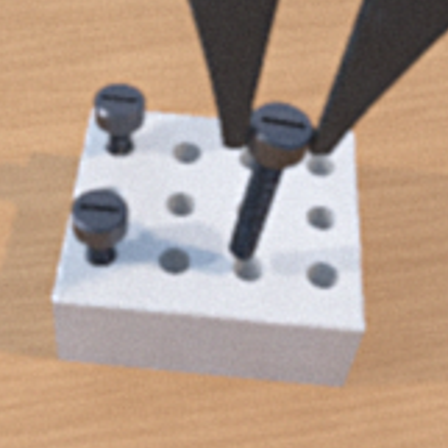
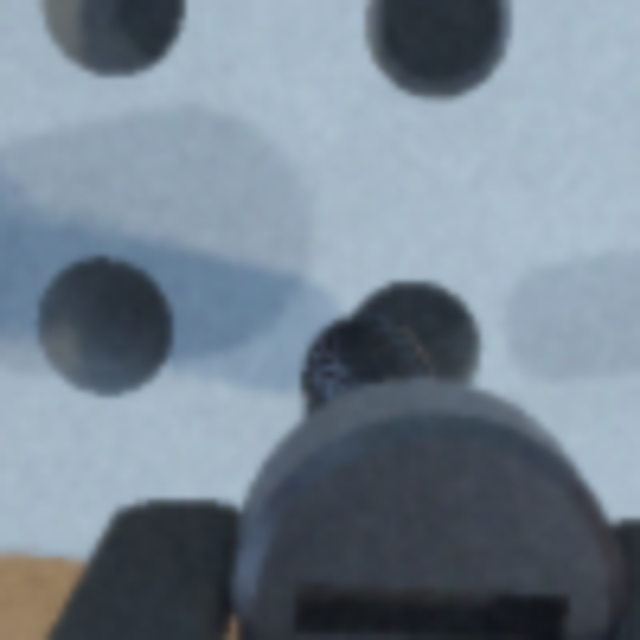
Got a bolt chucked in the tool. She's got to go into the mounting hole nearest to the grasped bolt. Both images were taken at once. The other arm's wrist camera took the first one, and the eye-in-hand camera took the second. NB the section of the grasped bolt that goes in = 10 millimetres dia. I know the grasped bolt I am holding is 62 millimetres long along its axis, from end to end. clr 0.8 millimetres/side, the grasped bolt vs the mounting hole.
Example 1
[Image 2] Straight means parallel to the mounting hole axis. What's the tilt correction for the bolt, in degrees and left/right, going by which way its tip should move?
5° right
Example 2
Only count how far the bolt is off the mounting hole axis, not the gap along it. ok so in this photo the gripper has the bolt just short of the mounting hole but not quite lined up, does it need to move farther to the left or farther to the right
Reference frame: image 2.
farther to the right
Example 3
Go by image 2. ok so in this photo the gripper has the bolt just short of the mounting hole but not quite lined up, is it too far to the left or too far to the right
too far to the left
